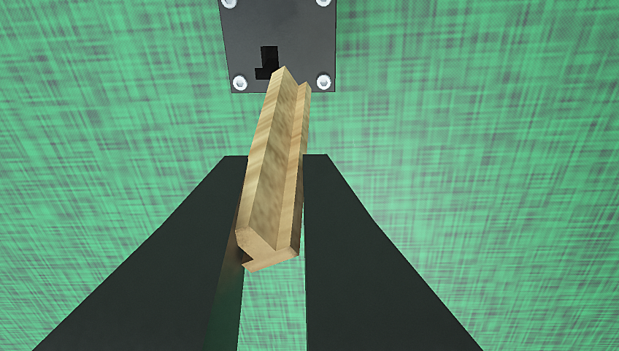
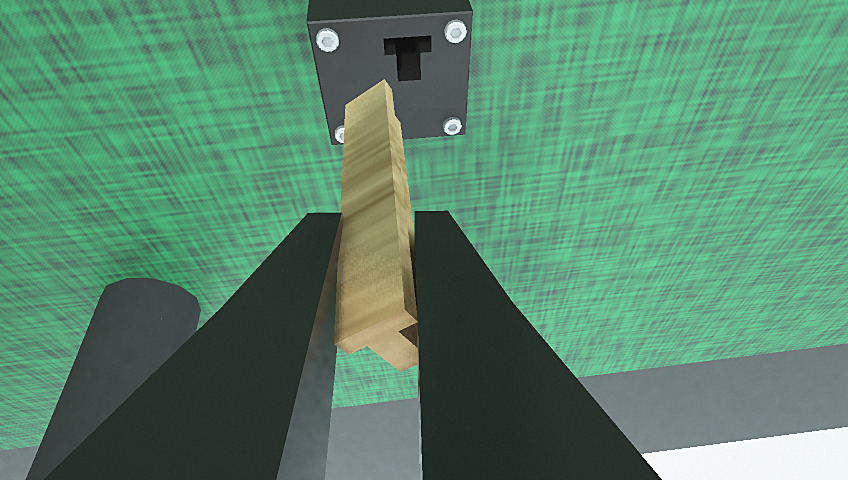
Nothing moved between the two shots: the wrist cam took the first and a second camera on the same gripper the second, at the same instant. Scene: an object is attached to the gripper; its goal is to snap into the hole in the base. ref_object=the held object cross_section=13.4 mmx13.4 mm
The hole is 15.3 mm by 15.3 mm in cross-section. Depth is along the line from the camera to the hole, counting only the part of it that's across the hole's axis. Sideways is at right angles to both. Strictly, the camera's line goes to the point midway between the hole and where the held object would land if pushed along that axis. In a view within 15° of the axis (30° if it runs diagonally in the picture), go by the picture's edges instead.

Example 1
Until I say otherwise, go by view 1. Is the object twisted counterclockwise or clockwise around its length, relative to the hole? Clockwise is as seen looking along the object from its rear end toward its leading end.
Counterclockwise
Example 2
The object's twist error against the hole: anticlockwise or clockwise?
The twist error is anticlockwise.
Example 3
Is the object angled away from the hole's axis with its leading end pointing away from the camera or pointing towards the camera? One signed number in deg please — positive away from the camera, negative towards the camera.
-6
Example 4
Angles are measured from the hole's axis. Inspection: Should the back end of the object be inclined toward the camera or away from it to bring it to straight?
The back end should be inclined 6° toward the camera.
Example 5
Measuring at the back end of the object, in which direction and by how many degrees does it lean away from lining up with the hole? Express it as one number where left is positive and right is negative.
-4°
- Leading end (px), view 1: (288, 83)
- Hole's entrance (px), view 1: (270, 63)
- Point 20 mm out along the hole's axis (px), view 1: (263, 76)
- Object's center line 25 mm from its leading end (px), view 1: (282, 115)
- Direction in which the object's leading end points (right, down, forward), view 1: [0.04, -0.64, 0.77]
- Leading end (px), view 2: (378, 110)
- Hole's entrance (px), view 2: (408, 59)
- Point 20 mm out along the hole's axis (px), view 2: (414, 93)
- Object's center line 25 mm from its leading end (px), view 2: (381, 157)
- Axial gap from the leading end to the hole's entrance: 28 mm
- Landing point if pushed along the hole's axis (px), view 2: (374, 60)
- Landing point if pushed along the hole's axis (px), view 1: (294, 64)
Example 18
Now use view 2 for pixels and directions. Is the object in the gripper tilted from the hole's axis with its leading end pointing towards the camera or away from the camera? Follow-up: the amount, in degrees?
7° away
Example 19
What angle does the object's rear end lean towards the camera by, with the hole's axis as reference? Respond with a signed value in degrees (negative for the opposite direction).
7
